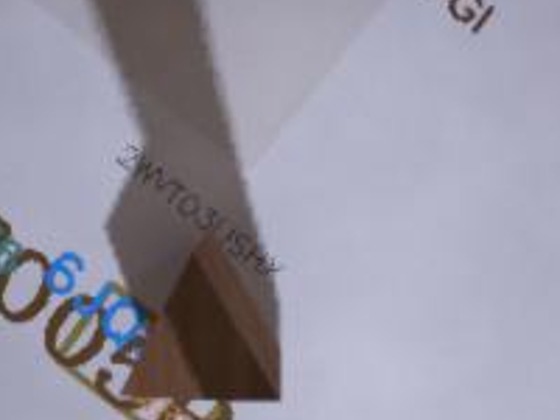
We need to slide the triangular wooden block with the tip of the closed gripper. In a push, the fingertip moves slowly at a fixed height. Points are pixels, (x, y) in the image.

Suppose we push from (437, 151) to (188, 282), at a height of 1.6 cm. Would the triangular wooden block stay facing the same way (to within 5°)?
No.
